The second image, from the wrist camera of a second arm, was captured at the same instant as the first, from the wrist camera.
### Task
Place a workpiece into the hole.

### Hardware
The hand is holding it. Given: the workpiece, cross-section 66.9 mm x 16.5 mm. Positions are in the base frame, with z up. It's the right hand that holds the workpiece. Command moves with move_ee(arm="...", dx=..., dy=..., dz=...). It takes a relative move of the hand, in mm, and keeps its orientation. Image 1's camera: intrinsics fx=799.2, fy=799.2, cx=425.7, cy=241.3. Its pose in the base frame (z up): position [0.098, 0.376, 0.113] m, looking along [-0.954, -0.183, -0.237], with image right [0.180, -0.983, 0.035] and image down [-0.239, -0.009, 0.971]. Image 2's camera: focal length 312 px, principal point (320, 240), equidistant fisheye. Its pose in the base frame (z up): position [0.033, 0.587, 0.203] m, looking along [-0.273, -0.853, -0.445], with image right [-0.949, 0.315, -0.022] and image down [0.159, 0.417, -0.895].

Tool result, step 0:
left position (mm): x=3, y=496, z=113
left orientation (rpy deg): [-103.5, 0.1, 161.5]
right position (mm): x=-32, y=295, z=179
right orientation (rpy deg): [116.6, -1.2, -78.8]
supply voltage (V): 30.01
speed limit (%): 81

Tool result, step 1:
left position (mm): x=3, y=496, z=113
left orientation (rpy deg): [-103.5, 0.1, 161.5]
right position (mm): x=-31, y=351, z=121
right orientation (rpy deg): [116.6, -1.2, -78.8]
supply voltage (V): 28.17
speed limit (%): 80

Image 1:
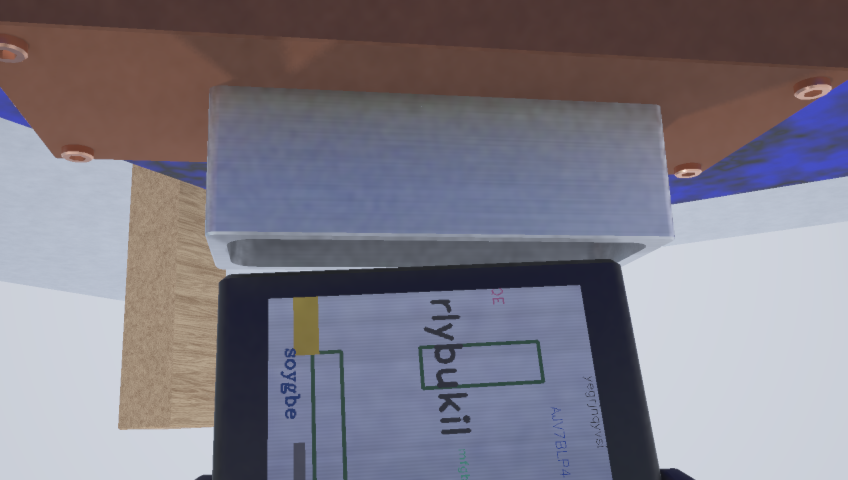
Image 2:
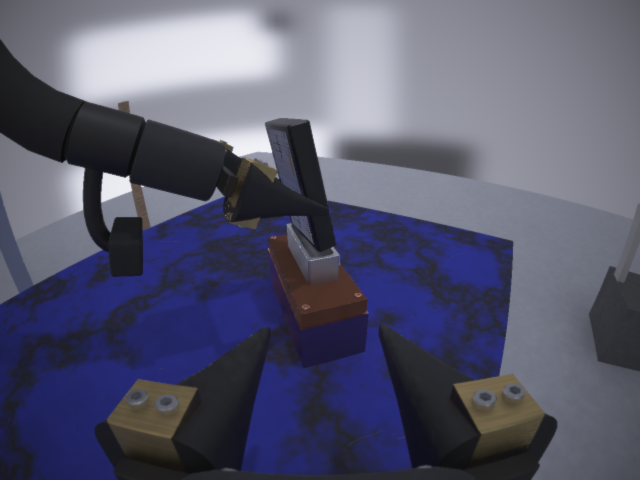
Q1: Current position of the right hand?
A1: x=-31, y=351, z=121
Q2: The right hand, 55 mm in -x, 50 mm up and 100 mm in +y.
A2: move_ee(arm="right", dx=-55, dy=100, dz=50)
